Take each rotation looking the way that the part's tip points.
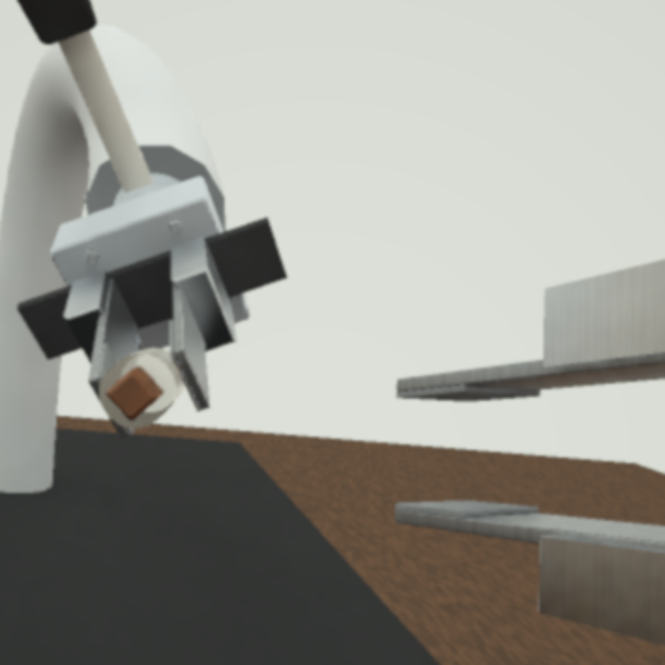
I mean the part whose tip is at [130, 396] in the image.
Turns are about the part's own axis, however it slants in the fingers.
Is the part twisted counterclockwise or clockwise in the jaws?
Clockwise
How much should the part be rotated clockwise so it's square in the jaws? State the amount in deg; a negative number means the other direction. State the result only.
-22
